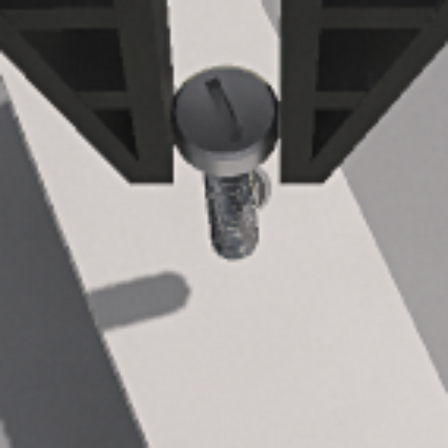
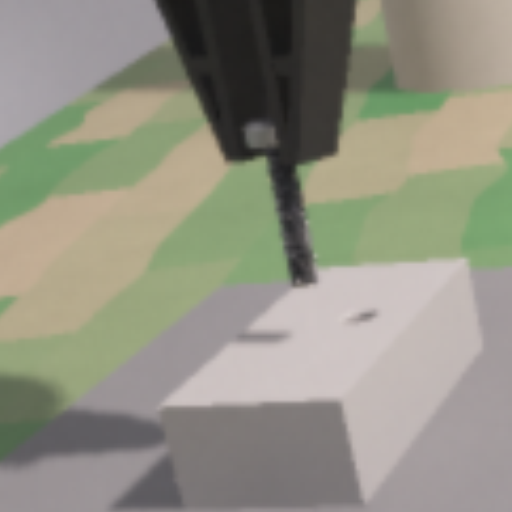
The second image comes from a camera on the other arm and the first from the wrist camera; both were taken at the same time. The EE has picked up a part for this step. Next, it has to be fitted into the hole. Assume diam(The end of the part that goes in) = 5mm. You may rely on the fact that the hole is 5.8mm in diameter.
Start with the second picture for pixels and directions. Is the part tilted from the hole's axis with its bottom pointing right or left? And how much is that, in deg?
1.3° left
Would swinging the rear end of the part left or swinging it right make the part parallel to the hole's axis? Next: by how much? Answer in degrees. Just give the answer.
1.3° left
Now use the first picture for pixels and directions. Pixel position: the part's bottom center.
(234, 239)
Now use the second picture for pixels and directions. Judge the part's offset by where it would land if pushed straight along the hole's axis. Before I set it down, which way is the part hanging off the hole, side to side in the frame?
Left
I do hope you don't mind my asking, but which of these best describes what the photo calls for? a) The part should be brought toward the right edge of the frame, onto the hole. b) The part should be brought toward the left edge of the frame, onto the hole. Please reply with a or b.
a
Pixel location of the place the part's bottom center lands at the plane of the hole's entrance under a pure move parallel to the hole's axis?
(317, 336)
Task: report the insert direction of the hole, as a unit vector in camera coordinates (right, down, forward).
[0.13, 0.92, 0.36]
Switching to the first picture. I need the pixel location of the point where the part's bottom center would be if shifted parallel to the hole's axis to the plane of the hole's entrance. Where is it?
(236, 271)
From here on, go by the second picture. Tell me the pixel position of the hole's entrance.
(358, 316)
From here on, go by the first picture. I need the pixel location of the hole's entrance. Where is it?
(239, 188)
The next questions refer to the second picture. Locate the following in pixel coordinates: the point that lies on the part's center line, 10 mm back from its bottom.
(293, 225)
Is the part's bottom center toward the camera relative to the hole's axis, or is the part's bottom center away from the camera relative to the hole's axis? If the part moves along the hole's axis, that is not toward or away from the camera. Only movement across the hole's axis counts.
toward
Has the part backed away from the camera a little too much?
No
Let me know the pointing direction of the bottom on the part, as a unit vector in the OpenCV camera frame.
[0.12, 0.94, 0.32]
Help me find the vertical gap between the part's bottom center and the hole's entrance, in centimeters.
0.95
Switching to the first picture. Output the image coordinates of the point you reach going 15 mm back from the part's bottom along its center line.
(229, 174)
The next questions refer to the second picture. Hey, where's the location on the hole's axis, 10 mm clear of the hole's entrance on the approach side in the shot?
(346, 261)
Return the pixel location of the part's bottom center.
(305, 283)
